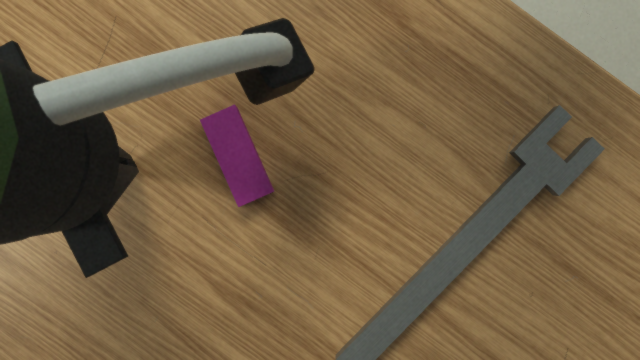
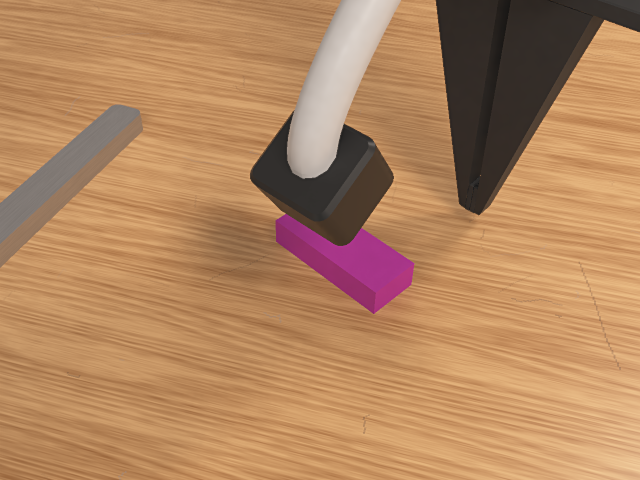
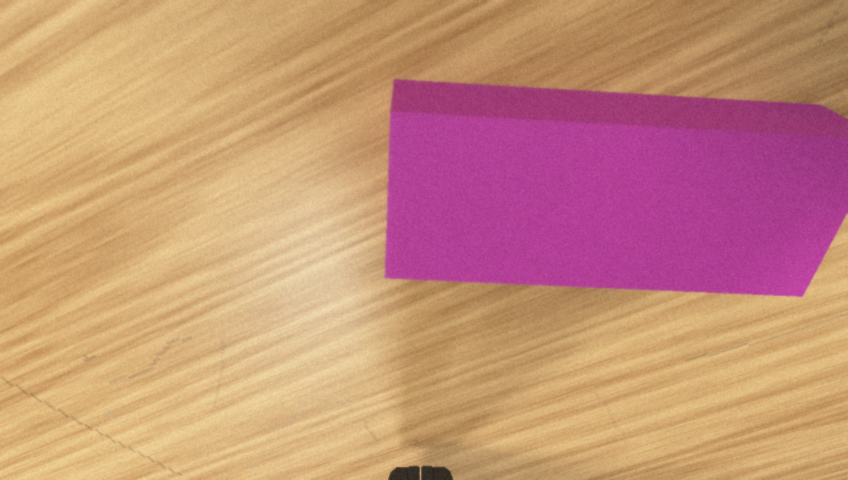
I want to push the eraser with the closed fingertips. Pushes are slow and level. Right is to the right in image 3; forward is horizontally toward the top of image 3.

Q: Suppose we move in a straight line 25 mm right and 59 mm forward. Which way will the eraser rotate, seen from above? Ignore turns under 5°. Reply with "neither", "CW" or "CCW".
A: neither
